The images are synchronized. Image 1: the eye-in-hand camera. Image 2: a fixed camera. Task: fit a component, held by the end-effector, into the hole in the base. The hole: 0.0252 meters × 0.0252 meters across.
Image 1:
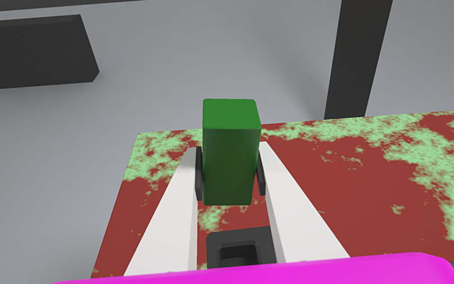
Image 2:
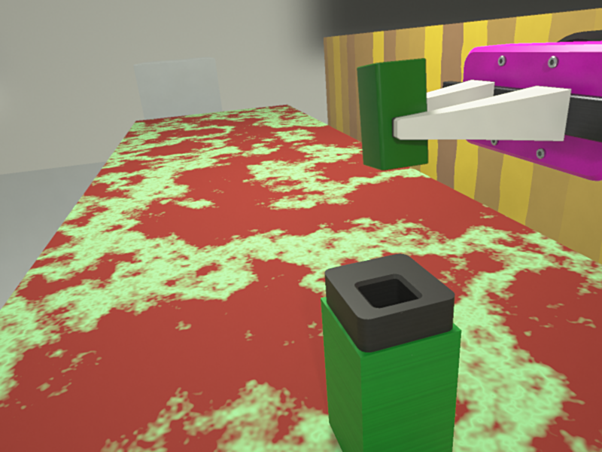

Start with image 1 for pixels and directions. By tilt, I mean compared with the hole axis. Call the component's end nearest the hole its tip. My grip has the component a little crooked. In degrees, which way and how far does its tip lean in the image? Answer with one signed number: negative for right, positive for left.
6°

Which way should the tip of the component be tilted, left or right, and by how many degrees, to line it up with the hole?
Right, 6 degrees

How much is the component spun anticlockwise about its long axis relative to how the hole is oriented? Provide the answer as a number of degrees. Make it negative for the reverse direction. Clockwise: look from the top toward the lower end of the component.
-2

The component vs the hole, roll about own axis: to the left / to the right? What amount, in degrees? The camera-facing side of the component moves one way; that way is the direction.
Left, 2 deg

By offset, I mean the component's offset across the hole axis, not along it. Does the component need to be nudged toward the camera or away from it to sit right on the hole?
Away from it

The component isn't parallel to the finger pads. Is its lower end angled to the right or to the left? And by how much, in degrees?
Left, 6 deg

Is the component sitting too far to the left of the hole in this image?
Yes

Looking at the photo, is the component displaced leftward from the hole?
Yes

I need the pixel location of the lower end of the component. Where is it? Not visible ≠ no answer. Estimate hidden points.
x=226, y=188

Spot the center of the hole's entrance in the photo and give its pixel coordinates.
x=239, y=261

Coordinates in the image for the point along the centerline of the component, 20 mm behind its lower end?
x=228, y=158

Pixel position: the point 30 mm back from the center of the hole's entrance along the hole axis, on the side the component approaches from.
x=237, y=232

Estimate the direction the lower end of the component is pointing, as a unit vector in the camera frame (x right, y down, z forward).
[-0.04, 0.80, 0.60]

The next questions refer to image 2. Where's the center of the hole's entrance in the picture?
x=387, y=289

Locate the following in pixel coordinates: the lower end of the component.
x=394, y=164

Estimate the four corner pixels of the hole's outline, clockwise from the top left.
x=356, y=284, x=397, y=274, x=420, y=296, x=376, y=307

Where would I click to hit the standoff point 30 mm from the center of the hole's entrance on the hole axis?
x=387, y=239

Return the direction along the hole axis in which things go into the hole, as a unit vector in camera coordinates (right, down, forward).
[0.07, 0.92, 0.38]

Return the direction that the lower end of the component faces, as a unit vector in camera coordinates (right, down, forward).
[0.11, 0.95, 0.28]

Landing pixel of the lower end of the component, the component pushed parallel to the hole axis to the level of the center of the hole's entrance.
x=393, y=292

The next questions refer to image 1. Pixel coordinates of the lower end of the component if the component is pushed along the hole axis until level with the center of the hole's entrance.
x=233, y=264
